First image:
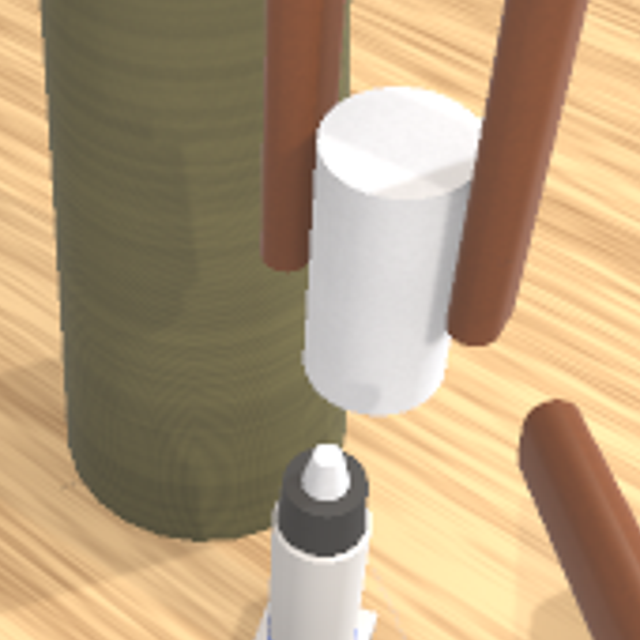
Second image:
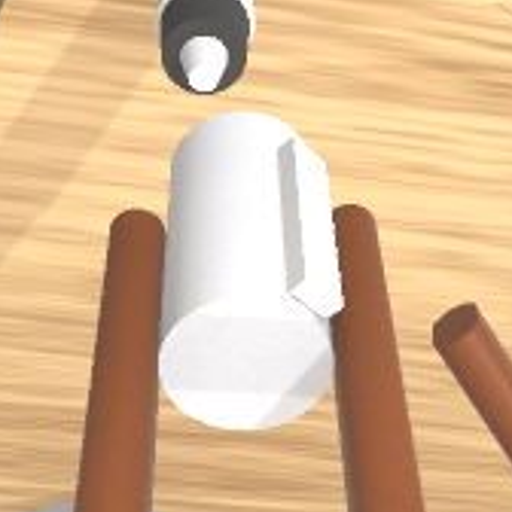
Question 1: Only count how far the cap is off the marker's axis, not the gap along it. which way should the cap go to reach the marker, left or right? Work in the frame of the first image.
left
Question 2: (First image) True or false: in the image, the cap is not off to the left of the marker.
True
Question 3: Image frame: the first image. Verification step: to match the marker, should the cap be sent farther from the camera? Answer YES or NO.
YES
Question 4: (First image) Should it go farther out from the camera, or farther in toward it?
Farther out from the camera, 2 mm.
